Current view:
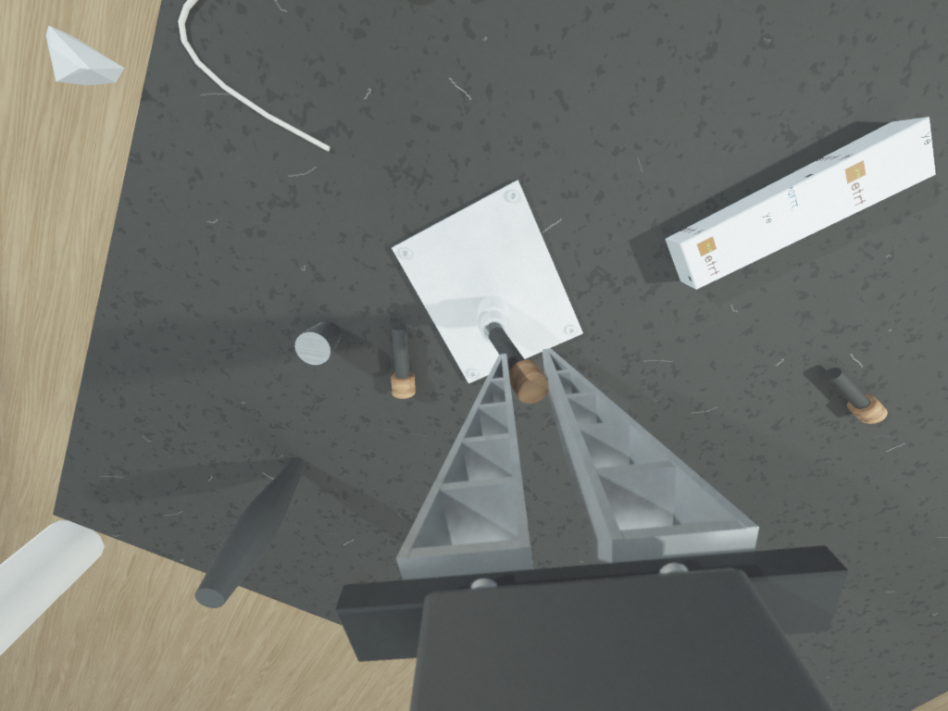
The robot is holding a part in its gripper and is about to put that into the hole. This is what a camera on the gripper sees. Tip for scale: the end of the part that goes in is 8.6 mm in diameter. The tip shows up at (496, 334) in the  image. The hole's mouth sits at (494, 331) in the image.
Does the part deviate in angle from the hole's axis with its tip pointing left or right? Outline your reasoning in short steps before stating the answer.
Tip at (496, 334)
30 mm back along its center line: (521, 371)
If it were straight, that would be at (498, 360)
The difference has a component of 22.4 px right
At about 2.37 px/mm, that's 22.4 / 2.37 = 9.5 mm
Its rear end leans asin(9.5 / 30) = 18° that way, so its tip points left
Answer: left
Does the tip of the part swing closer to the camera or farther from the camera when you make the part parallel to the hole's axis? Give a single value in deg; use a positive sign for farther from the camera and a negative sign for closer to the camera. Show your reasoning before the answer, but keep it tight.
Tip at (496, 334)
30 mm back along its center line: (521, 371)
If it were straight, that would be at (498, 360)
The difference has a component of 14.9 px farther from the camera
At about 2.13 px/mm, that's 14.9 / 2.13 = 7.0 mm
Its rear end leans asin(7.0 / 30) = 13° that way, so its tip points closer to the camera
Answer: 13
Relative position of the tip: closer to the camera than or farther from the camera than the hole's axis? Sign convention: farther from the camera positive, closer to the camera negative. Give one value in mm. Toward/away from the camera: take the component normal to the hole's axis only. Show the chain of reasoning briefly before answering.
Tip at (496, 334), hole at (494, 331)
Gap along the axis ≈ 4.4 mm
Pushed straight in, it lands at (496, 331)
Its miss has a component of 0.8 px farther from the camera
Scale that way ≈ 1.89 px/mm
Offset = 0.8 / 1.89 = 0.4 mm
Answer: 0.4
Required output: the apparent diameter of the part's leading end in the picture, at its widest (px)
18
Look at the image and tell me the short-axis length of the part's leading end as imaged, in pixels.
14
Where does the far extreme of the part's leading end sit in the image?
(496, 342)
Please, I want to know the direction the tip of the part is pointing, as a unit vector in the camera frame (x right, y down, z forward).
[-0.31, -0.56, 0.77]
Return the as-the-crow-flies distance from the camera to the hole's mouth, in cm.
20.0 cm
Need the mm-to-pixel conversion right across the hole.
2.0
